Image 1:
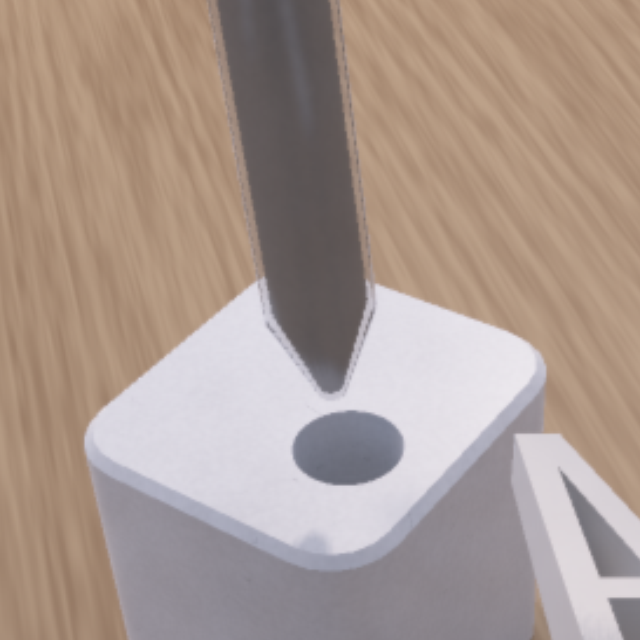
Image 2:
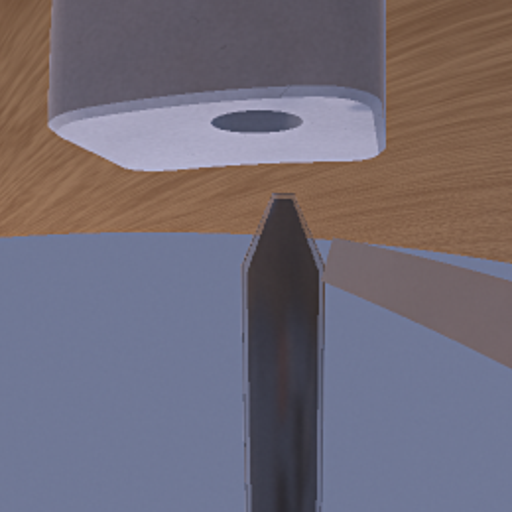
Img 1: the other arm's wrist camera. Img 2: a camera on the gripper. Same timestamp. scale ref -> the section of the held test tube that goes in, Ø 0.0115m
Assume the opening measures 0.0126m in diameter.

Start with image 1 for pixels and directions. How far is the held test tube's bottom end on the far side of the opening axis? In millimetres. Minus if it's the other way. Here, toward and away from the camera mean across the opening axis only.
-3.9
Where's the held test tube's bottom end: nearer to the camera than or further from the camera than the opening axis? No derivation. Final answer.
nearer
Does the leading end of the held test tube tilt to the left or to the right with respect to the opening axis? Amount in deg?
right, 3°
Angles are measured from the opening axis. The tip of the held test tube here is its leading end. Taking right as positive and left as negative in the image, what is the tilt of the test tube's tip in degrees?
3°
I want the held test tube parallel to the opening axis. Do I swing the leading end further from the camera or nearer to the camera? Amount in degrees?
further, 4°
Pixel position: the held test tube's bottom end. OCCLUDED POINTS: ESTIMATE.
(332, 392)
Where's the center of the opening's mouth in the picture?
(348, 447)
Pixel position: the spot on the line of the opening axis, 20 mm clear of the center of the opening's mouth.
(337, 301)
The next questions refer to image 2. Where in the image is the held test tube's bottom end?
(283, 193)
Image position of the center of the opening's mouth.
(257, 122)
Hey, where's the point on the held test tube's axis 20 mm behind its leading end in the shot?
(283, 333)
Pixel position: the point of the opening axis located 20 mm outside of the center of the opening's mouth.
(257, 256)
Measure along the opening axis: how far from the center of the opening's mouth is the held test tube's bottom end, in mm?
11.2 mm
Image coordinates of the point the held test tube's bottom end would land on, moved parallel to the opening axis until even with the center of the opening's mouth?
(283, 118)
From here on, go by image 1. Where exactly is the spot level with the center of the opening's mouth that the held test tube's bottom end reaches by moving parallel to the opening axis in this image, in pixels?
(338, 471)
